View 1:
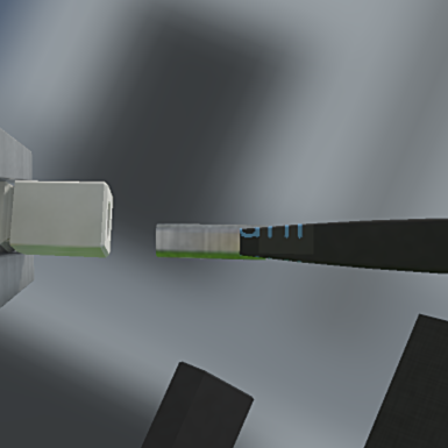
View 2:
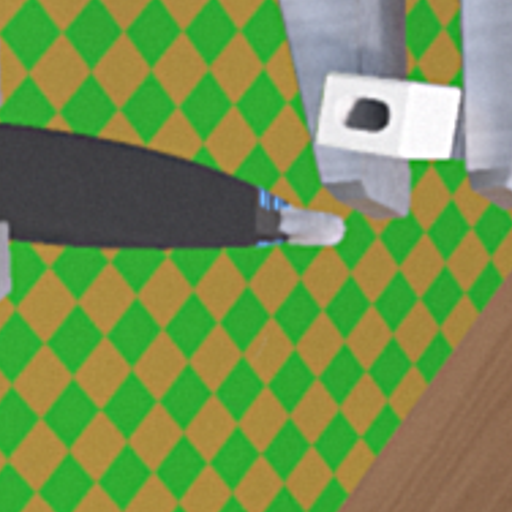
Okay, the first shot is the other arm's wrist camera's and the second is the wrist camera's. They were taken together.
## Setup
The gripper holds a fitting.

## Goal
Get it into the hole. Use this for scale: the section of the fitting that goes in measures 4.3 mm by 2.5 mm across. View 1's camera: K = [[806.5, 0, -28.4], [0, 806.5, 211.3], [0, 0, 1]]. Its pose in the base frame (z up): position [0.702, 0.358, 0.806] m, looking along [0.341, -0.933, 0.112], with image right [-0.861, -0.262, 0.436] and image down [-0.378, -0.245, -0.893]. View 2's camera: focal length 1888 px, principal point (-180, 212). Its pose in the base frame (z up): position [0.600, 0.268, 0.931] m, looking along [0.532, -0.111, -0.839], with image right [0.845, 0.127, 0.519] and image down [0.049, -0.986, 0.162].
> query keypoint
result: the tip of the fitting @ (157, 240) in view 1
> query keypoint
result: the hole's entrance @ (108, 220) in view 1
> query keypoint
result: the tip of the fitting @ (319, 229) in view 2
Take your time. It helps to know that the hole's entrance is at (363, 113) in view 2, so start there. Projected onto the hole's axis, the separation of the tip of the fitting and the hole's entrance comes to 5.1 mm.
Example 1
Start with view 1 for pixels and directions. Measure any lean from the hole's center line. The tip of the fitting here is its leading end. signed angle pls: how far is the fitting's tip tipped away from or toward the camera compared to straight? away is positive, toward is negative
+4°
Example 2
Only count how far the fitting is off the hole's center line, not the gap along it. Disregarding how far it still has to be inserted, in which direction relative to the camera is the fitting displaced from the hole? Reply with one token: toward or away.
away
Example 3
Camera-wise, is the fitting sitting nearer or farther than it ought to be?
farther
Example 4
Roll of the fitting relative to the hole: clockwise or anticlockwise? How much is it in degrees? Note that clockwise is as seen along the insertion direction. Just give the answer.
12 degrees anticlockwise
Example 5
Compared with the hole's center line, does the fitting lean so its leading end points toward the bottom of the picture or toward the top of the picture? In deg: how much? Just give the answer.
1 degree down
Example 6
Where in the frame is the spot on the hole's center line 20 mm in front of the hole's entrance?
(289, 225)
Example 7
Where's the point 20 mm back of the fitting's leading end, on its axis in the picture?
(327, 243)
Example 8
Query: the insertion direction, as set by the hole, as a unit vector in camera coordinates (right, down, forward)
[-0.96, -0.02, 0.28]
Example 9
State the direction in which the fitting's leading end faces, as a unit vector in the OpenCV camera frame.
[-0.94, -0.01, 0.35]
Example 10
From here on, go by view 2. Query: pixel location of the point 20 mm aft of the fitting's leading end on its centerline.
(215, 214)
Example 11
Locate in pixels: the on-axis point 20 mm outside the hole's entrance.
(264, 106)
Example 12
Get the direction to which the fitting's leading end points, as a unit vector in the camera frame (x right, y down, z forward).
[0.59, 0.06, 0.81]
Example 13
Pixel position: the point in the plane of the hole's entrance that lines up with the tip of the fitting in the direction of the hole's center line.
(342, 228)
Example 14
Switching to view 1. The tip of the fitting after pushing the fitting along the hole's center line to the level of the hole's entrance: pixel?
(116, 239)
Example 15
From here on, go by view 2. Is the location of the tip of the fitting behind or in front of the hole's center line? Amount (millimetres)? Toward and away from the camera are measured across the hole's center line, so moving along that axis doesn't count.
1.6 mm behind
